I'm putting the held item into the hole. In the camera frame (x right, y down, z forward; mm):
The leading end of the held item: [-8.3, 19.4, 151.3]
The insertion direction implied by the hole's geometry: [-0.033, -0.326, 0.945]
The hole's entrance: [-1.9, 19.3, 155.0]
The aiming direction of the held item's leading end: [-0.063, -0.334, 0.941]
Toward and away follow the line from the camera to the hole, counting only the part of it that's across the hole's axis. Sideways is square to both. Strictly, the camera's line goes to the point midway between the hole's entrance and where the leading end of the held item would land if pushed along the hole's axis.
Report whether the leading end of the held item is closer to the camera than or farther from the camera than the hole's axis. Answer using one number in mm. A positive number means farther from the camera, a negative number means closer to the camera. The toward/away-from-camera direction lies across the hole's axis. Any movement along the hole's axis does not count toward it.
-1.1
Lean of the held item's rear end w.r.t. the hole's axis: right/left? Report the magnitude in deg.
2 degrees right
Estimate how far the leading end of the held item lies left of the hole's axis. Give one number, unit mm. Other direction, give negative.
6.5
